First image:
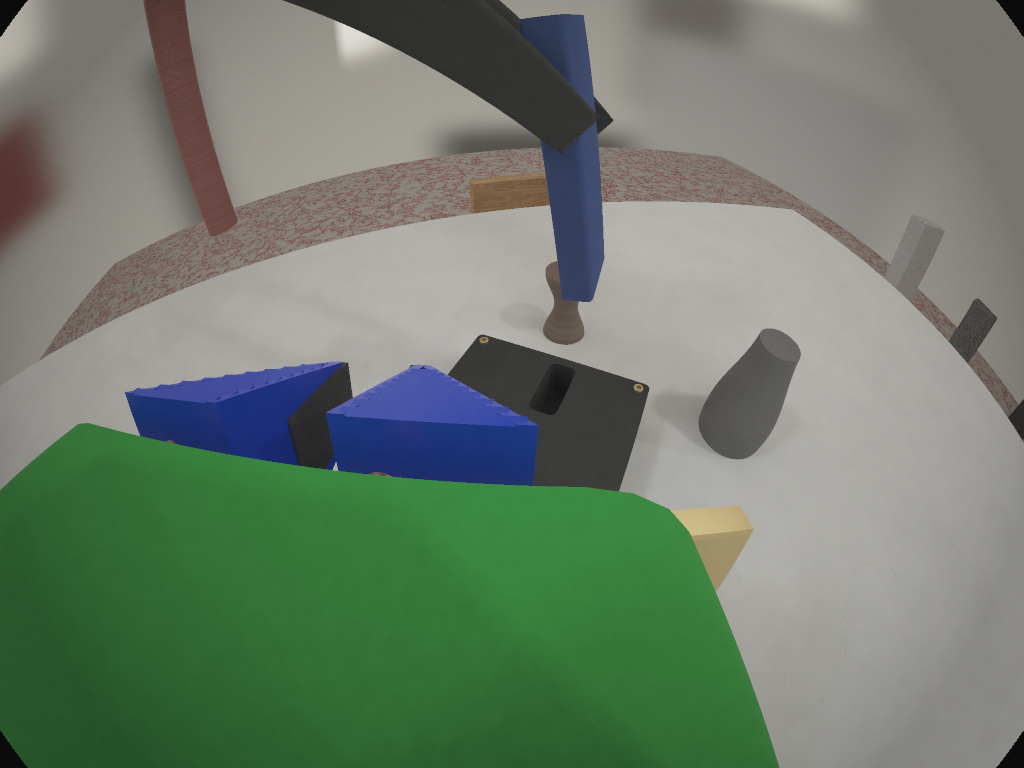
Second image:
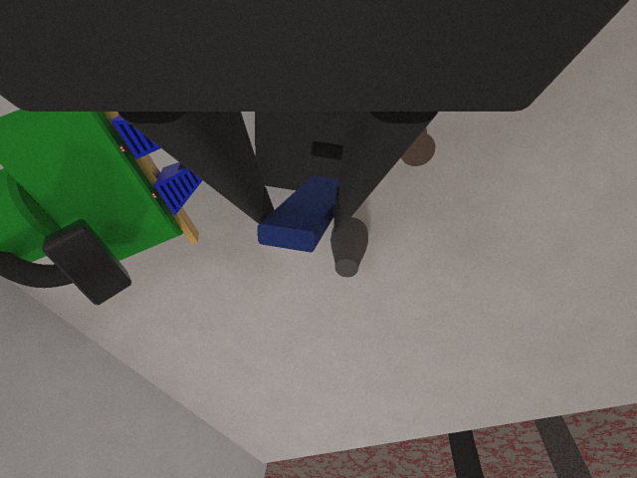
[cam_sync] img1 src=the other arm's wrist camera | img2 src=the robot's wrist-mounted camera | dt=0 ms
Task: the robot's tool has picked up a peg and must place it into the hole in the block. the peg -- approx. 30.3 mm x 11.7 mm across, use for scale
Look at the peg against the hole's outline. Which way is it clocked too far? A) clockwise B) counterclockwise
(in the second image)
B
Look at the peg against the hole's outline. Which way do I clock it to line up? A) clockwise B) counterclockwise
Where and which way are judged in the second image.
A
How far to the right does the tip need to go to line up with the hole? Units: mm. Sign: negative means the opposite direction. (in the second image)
-8
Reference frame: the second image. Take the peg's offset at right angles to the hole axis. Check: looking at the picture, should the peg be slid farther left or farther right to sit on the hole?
Farther left
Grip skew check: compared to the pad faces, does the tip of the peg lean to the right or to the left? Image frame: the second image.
Right
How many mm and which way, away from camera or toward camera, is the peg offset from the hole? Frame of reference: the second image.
5 mm away from the camera.
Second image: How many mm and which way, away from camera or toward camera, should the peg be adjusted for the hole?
5 mm toward the camera.
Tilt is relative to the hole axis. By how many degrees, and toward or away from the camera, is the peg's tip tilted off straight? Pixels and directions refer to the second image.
5 degrees, away from the camera.
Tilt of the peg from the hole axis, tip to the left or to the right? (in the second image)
Right
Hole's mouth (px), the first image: (553, 387)
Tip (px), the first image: (584, 275)
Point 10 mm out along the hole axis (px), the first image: (554, 373)
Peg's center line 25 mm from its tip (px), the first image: (580, 219)
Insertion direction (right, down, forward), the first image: [0.01, 0.68, 0.74]
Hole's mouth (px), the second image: (328, 150)
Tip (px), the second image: (329, 185)
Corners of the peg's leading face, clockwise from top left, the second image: (310, 175), (349, 180), (348, 195), (309, 190)
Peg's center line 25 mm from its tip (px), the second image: (320, 195)
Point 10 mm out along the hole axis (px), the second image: (327, 154)
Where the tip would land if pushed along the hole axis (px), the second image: (336, 158)
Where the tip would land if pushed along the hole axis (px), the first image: (570, 381)
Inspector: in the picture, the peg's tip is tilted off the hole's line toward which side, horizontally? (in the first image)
Right
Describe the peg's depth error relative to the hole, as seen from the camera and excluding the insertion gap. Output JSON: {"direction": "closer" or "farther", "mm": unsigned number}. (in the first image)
{"direction": "farther", "mm": 6}
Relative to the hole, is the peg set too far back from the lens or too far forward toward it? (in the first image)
Too far back from the lens, 6 mm.
